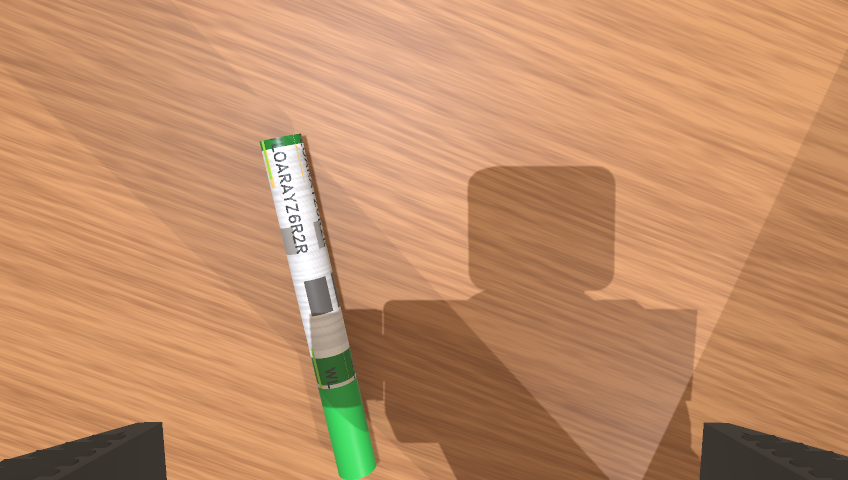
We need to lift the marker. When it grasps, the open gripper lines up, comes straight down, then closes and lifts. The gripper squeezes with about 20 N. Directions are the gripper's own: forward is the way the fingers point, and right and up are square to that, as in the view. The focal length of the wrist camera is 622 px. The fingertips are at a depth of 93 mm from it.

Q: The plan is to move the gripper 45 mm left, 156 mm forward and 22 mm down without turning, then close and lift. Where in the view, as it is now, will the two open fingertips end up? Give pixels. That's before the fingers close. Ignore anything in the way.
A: (221, 309) and (419, 308)

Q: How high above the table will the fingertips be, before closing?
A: 7 mm

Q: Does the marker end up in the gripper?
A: Yes.

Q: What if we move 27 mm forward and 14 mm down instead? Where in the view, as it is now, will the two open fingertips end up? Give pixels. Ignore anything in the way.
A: (226, 450) and (635, 451)
